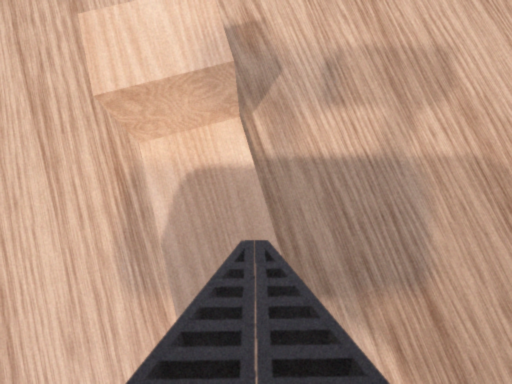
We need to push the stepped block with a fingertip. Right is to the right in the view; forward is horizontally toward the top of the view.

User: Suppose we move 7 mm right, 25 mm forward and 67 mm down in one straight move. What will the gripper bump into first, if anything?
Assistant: The stepped block

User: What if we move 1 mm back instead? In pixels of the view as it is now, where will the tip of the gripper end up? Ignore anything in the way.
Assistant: (254, 251)

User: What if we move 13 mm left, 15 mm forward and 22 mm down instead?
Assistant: (223, 211)

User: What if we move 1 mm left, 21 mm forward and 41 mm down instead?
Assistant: (253, 205)

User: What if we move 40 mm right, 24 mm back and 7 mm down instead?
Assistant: (376, 320)

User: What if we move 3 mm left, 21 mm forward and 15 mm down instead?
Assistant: (246, 193)

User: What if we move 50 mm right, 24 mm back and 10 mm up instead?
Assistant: (436, 332)
